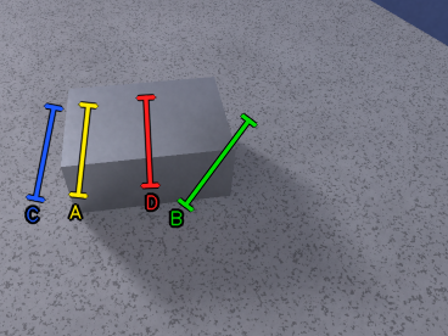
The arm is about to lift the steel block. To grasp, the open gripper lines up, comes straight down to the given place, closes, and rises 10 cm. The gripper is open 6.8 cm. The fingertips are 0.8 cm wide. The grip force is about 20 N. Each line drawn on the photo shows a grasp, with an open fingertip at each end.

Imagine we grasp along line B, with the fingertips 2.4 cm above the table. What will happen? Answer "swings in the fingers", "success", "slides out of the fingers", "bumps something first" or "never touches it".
slides out of the fingers
